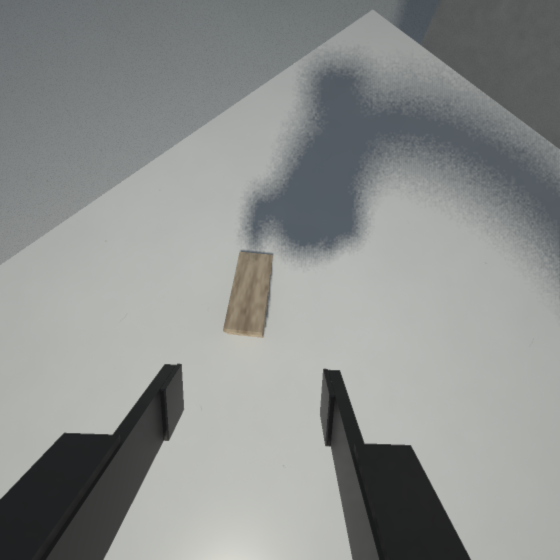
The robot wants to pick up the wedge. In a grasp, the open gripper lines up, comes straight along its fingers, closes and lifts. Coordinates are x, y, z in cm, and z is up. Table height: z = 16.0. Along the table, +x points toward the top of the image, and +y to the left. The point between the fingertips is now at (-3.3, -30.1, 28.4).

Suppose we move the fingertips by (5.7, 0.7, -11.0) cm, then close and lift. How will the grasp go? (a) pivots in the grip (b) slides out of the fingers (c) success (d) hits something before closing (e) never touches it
c

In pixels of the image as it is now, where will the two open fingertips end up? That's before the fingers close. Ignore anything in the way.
(222, 301) and (291, 303)
